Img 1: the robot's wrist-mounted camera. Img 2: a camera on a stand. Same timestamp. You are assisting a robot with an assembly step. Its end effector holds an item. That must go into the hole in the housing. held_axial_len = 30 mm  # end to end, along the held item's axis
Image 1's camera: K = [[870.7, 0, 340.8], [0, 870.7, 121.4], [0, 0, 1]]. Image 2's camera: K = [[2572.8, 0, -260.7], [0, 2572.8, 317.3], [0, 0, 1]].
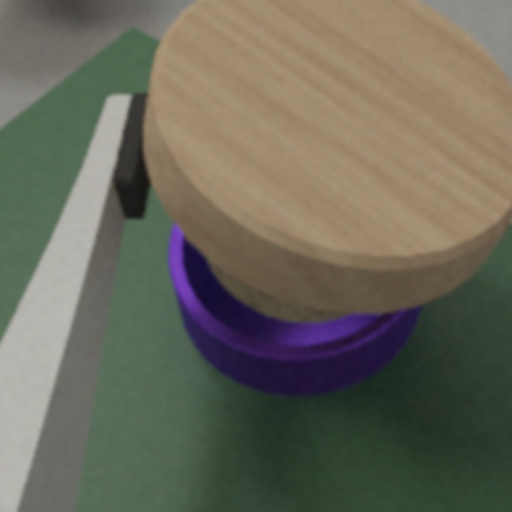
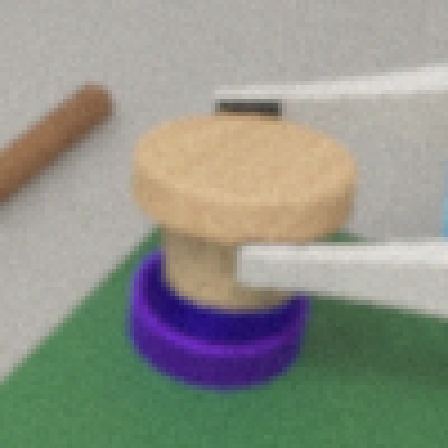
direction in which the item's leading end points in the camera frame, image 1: [-0.26, 0.66, 0.71]

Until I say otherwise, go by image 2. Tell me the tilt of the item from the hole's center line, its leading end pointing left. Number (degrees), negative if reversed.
-3

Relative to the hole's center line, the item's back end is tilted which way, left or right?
left
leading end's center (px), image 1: (298, 235)
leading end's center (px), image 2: (231, 280)

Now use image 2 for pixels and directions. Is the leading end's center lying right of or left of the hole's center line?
right
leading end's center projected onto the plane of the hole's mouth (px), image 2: (229, 293)
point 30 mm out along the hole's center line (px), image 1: (289, 96)
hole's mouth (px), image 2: (220, 293)
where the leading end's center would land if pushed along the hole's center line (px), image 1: (299, 250)
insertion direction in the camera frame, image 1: [0.00, 0.68, 0.73]

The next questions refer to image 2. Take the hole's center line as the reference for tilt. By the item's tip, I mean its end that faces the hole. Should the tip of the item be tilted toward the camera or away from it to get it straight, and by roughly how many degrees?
Away from the camera, 14°
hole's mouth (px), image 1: (298, 239)
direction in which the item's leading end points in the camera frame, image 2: [-0.02, 0.89, 0.45]
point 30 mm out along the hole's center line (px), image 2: (239, 185)
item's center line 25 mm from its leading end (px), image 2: (244, 174)

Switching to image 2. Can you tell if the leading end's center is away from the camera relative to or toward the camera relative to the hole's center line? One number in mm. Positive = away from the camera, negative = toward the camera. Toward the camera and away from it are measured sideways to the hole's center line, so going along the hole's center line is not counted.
+0.5

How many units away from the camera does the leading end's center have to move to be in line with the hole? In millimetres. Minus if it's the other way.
-0.5
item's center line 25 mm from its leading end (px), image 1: (343, 119)
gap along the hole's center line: 3.7 mm

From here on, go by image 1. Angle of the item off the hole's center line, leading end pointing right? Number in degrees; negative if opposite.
-15

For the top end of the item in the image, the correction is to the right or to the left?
left

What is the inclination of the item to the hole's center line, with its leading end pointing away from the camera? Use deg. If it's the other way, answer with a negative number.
+1

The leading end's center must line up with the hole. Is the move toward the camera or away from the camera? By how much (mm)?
away, 1.9 mm

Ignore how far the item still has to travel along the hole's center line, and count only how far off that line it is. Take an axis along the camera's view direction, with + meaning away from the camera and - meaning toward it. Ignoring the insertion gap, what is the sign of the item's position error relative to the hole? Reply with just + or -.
-
